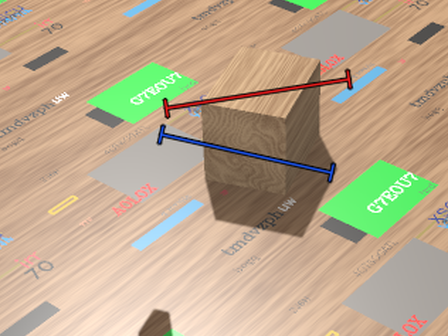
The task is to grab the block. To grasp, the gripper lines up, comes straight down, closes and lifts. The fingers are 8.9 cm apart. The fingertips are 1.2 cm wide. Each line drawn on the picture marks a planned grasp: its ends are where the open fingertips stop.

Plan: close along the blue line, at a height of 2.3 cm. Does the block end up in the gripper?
Yes.
